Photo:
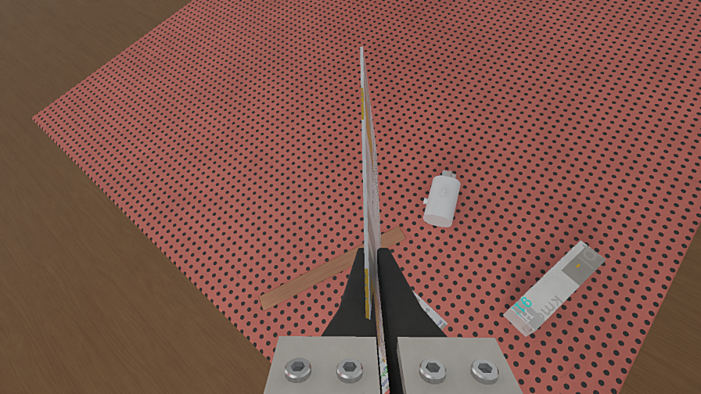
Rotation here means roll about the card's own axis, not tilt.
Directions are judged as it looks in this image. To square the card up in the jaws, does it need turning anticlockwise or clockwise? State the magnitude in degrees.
clockwise, 7.8°

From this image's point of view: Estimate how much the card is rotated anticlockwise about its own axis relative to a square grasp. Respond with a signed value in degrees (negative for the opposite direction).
7.8

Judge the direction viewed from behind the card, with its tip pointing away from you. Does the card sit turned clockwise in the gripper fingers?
no

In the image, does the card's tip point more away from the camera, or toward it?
away
